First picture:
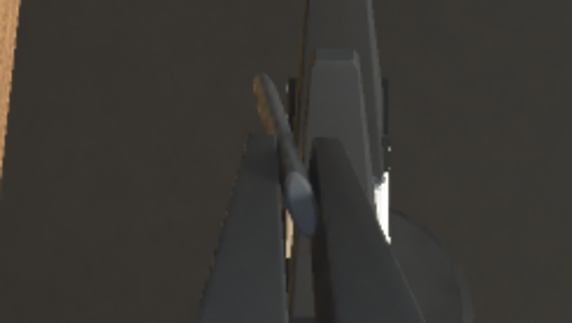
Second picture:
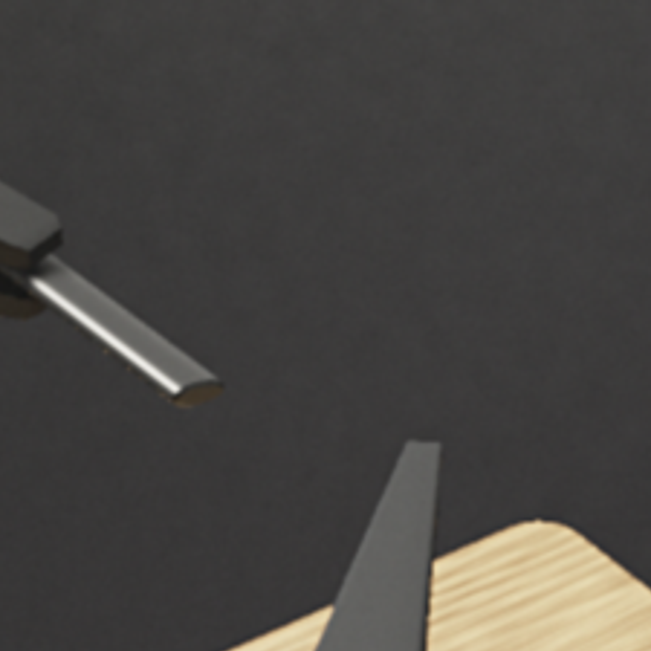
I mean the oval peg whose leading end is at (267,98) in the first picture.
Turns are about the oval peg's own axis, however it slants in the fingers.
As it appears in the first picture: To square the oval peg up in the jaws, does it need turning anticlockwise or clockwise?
clockwise
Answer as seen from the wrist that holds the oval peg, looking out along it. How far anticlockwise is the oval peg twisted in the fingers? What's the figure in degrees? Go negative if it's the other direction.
20
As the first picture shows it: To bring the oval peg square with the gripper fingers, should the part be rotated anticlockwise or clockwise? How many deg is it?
20 deg clockwise
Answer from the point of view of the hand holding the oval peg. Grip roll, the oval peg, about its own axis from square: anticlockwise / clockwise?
anticlockwise
